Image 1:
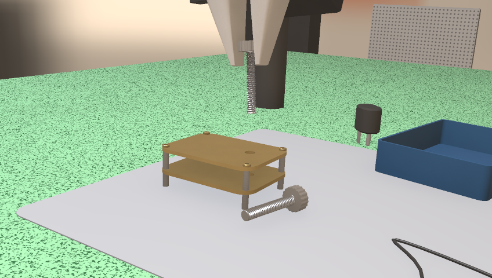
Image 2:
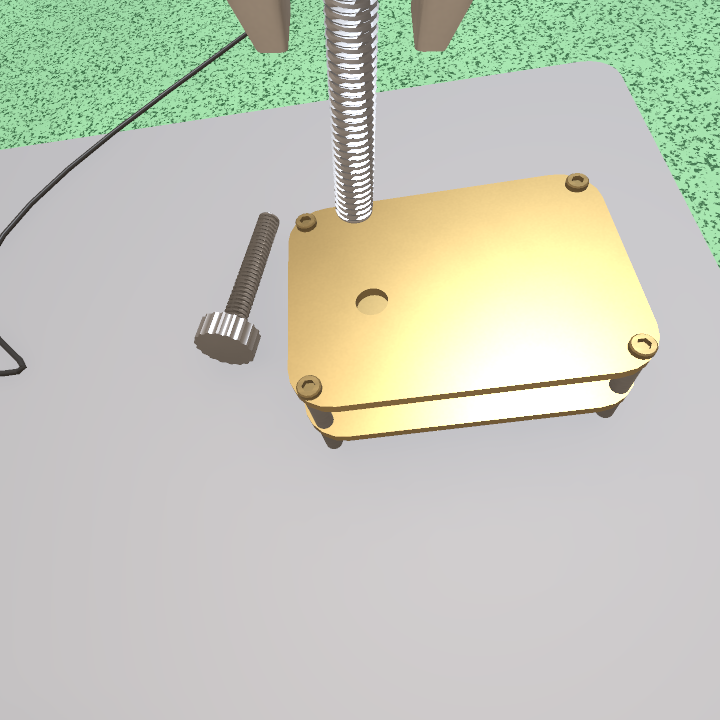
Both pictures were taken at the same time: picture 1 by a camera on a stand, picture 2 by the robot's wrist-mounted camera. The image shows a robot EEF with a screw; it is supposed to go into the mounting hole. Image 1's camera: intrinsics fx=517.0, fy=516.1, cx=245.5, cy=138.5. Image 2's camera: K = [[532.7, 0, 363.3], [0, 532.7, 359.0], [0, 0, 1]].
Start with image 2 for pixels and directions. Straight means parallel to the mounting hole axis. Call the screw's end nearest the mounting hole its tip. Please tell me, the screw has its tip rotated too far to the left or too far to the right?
Too far to the left.

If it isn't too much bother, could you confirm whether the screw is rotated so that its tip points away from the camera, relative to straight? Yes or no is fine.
Yes

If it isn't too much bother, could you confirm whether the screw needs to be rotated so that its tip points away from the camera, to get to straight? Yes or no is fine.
No
